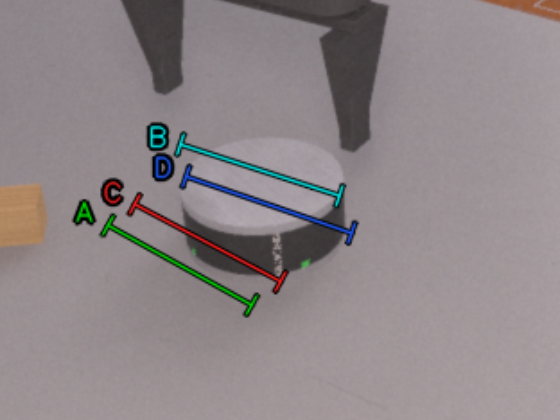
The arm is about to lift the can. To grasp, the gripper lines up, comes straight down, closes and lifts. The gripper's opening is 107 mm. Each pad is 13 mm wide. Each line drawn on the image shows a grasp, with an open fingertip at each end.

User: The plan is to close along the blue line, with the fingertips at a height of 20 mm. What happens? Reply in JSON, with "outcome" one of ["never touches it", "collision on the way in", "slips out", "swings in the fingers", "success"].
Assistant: {"outcome": "success"}
